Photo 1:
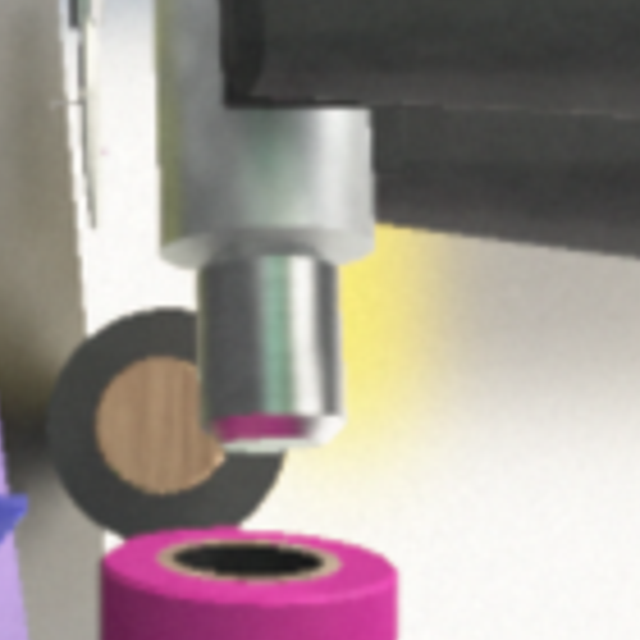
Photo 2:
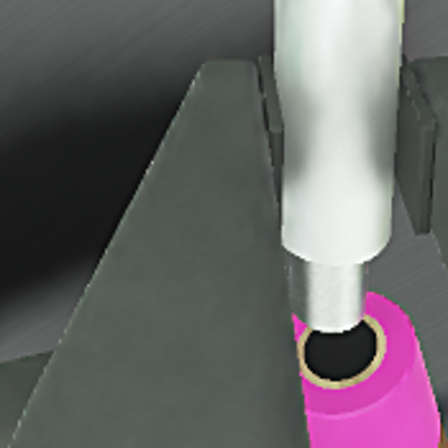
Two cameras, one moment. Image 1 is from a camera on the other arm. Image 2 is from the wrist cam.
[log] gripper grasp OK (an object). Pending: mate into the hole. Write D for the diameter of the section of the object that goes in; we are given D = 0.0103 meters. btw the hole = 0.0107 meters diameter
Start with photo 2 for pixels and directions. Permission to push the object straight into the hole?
No. Swing the object's back end 16° to the left, pivoting on its leading end. Shift the object 1.7 mm further from the camera. Then guide it straight in.
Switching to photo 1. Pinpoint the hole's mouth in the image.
x=247, y=560
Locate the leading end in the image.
x=273, y=445
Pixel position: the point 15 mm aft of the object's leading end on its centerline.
x=265, y=239
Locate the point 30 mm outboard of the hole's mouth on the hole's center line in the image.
x=253, y=134
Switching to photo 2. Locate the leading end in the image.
x=327, y=311
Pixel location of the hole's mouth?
x=340, y=347
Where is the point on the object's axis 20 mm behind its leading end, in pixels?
x=331, y=183
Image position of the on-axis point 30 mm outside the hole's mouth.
x=282, y=170
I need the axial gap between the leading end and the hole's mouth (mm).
8.2
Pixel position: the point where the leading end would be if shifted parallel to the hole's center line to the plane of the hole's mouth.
x=342, y=357
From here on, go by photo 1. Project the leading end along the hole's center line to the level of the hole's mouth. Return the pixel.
x=271, y=560
